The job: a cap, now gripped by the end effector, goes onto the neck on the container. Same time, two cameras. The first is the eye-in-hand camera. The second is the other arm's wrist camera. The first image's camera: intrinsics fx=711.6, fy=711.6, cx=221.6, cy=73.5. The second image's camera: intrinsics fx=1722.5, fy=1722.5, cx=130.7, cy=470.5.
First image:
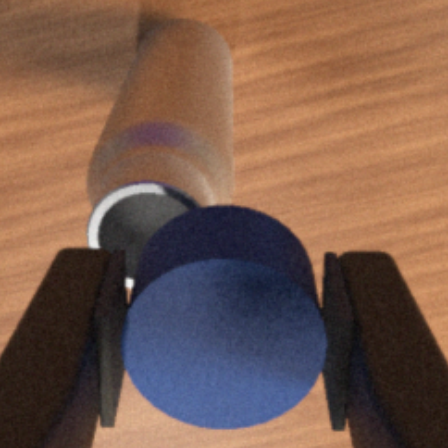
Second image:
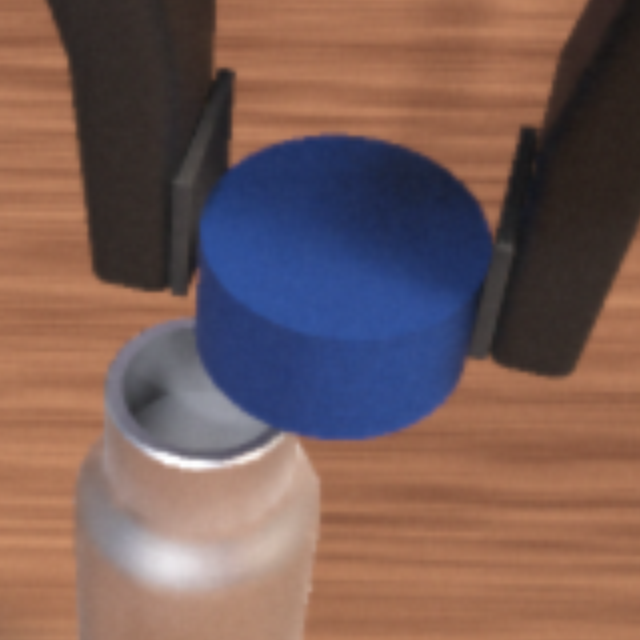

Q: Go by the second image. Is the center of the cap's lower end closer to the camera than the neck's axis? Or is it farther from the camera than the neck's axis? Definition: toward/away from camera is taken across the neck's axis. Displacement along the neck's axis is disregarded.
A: closer

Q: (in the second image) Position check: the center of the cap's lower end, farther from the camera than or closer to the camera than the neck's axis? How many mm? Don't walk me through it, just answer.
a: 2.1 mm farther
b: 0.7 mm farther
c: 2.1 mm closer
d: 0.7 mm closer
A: c

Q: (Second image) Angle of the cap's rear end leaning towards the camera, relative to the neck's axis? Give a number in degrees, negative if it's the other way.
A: 0

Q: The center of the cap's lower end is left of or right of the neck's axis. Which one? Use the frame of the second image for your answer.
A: right

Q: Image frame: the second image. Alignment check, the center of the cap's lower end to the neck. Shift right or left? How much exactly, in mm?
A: left, 12.1 mm
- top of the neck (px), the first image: (149, 238)
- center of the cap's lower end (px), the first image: (224, 283)
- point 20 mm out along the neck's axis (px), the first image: (133, 317)
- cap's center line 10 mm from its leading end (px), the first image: (223, 328)
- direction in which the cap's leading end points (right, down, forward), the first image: [0.01, -0.31, 0.95]
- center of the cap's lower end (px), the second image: (330, 336)
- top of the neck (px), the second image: (203, 387)
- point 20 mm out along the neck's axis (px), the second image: (211, 248)
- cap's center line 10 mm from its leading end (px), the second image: (340, 263)
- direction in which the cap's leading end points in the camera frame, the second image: [0.00, 0.61, 0.79]
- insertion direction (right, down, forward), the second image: [0.00, 0.61, 0.79]
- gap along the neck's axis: 11.7 mm
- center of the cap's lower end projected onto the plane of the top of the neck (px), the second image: (319, 413)
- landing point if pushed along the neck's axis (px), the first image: (224, 240)
